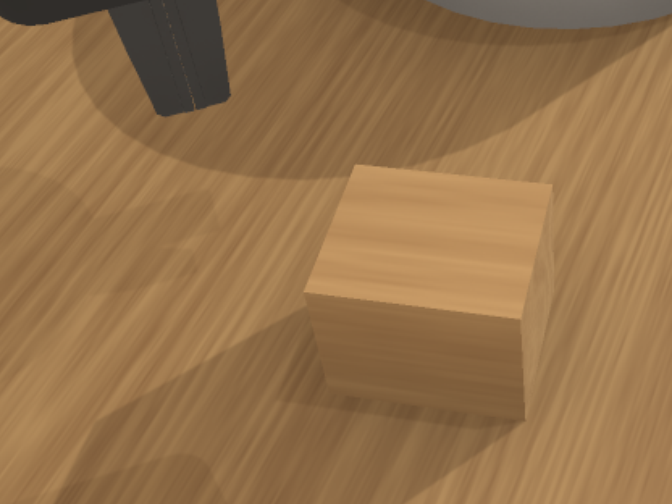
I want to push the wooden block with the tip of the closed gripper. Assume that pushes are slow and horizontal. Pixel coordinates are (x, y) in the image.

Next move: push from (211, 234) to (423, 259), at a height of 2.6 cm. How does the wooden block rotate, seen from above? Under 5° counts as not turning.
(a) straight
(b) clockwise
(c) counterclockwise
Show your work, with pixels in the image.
In the image, it goes mostly right.
The center of mass is at (439, 290). Projected to the push's height, it's at (435, 260).
The push's line passes through the center of mass.
Pushing right, through the center of mass, slides it with almost no turn.
Answer: a
